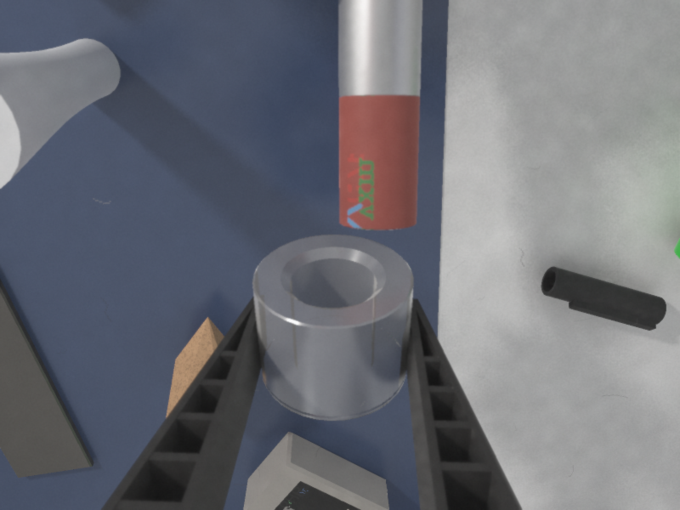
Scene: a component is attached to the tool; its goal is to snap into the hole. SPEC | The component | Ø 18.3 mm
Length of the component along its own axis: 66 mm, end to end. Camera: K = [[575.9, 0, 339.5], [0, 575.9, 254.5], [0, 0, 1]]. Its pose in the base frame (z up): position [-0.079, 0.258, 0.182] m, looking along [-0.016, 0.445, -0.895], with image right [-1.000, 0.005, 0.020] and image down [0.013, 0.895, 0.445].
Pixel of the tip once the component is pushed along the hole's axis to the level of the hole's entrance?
(377, 246)
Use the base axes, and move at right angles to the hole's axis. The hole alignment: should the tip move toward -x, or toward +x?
+x
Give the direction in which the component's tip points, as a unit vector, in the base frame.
[0.01, 0.97, 0.23]
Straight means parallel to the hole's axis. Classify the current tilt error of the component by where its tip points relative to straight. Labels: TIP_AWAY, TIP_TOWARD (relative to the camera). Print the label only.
TIP_TOWARD
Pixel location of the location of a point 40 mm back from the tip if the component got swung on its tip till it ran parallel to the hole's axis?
(384, 50)
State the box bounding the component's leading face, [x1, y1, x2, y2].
[339, 217, 416, 230]
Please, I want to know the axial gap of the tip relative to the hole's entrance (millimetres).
6.4 mm
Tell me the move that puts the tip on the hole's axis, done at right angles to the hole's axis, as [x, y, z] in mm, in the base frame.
[10.8, 1.4, 11.8]
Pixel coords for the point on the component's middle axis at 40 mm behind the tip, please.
(379, 46)
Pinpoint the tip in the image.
(377, 223)
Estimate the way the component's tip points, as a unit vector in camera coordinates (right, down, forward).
[0.00, 0.97, 0.23]
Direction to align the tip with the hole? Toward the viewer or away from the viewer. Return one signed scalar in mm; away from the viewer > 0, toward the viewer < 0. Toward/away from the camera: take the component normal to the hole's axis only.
-12.5
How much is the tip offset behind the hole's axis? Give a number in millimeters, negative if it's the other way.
12.5
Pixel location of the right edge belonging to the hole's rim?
(377, 275)
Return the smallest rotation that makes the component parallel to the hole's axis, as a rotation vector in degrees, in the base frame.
[-20, 0, 0]
